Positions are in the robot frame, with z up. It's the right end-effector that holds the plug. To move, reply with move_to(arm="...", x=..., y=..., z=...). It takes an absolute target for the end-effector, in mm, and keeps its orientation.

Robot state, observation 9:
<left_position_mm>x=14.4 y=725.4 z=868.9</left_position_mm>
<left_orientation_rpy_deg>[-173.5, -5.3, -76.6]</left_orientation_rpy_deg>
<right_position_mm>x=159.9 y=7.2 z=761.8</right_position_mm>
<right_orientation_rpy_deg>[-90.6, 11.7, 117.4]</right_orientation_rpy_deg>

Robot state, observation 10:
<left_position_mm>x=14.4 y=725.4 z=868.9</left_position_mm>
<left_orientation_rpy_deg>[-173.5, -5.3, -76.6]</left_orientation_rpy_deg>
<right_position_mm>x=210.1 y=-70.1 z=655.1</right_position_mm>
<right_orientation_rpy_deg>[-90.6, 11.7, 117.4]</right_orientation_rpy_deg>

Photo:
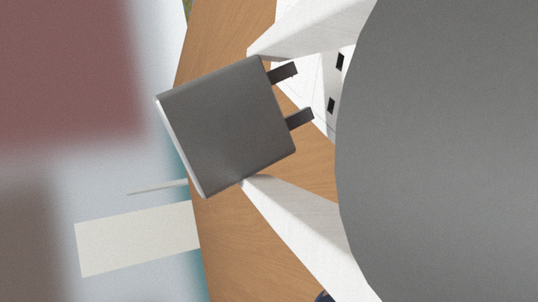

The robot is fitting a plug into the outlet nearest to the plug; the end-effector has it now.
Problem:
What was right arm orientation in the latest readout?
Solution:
[-90.6, 11.7, 117.4]
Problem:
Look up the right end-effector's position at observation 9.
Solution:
x=159.9 y=7.2 z=761.8
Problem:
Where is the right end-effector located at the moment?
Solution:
x=210.1 y=-70.1 z=655.1
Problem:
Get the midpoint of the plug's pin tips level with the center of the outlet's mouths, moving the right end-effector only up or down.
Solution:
move_to(arm="right", x=210.1, y=-70.1, z=640.5)
